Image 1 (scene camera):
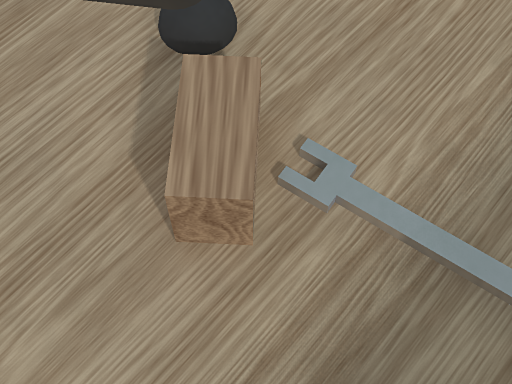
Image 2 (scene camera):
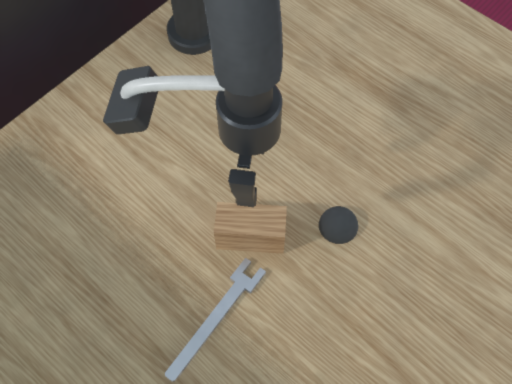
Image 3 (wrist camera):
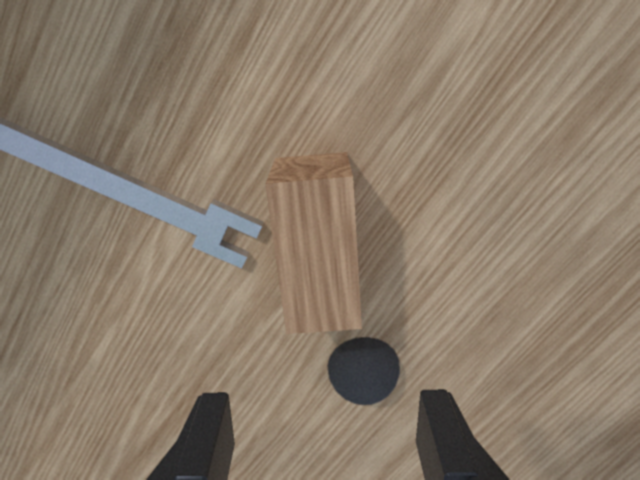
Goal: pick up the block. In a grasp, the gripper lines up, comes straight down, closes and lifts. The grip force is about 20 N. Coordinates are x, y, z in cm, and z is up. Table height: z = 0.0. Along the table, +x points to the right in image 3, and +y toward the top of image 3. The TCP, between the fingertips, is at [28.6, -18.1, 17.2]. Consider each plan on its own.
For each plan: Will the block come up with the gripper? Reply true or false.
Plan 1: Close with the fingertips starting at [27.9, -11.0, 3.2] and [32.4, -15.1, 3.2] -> false
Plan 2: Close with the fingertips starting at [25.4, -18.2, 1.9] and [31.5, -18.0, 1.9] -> true
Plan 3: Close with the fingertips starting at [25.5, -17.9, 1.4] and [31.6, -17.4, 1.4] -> true
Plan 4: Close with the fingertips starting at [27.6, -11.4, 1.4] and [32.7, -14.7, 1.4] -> false
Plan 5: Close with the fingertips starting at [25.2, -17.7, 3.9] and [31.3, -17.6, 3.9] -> true
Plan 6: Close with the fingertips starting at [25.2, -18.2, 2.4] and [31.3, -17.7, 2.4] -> true
